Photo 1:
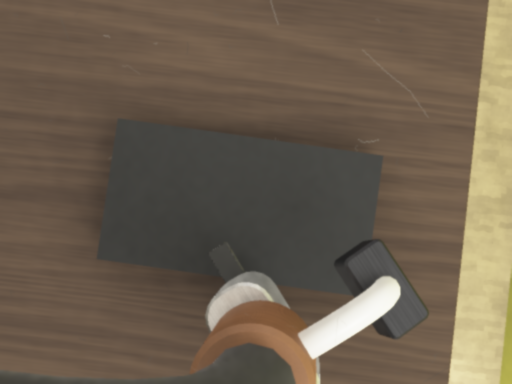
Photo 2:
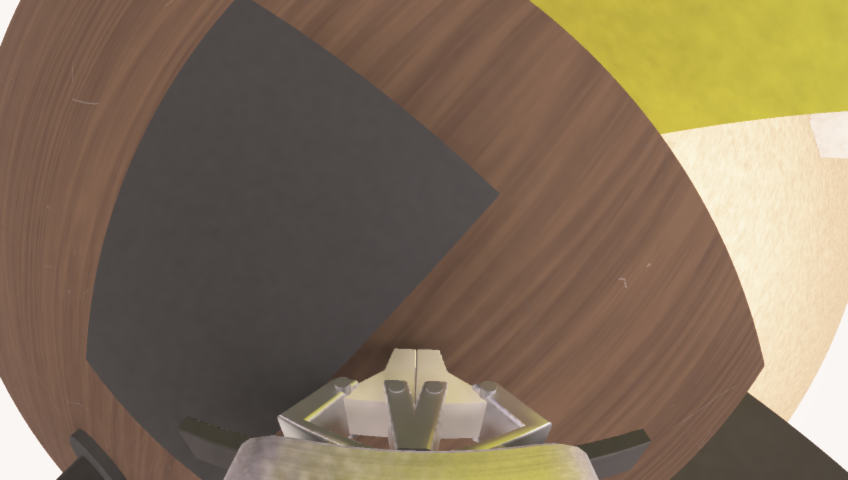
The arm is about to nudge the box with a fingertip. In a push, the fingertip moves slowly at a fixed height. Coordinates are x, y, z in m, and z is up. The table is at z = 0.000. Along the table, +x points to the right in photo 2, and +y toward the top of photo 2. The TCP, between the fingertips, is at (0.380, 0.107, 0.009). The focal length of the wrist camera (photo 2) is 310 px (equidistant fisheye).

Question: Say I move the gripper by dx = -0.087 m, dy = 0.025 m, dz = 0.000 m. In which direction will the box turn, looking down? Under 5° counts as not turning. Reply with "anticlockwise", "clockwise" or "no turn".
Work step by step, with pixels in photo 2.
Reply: The push goes from (416, 367) to (193, 291).
In photo 2, it goes mostly left.
The center of mass is at (205, 304). Projected to the push's height, it's at (213, 299).
The push's line passes through the center of mass.
Pushing left, through the center of mass, slides it with almost no turn.
Answer: no turn

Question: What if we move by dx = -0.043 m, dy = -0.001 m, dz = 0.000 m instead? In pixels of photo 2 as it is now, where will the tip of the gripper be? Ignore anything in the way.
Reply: (300, 364)
